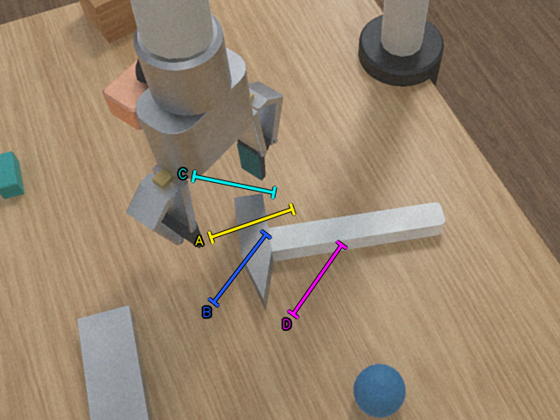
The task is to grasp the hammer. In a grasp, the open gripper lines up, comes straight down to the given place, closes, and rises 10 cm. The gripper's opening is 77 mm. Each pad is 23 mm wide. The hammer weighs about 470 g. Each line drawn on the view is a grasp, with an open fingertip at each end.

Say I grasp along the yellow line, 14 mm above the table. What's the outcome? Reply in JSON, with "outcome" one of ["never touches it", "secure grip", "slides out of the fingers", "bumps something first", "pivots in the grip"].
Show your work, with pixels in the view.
Open fingertips: [210, 237] and [292, 209]
Way in: clear.
The fingers overlap it by 12 mm from their tips.
Width at the pads: 31 mm
Once gripped, the pads press on it head-on.
Weight: about 470 g
Center of mass: [264, 241], 21 mm horizontally from the middle of where it's gripped
The pads can hold that.
Answer: {"outcome": "secure grip"}
